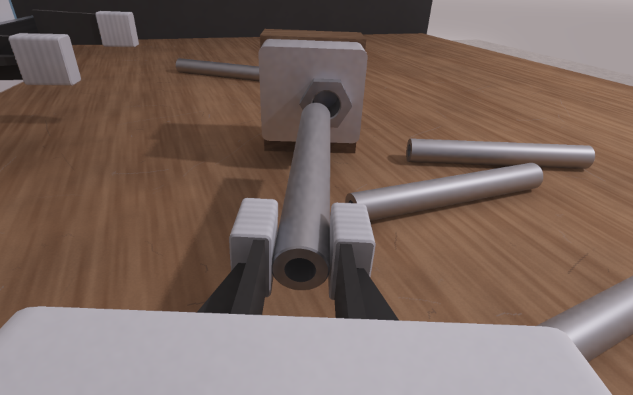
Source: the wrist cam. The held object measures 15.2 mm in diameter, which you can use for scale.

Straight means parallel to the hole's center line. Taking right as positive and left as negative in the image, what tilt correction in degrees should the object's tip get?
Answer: -3°
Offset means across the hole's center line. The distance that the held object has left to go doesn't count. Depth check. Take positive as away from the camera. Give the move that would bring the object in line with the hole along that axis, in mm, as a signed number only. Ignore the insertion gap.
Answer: -1
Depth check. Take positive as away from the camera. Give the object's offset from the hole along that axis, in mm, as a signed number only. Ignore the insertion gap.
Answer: +1
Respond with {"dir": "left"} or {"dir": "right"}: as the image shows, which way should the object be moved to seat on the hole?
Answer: {"dir": "right"}
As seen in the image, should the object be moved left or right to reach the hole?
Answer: Right
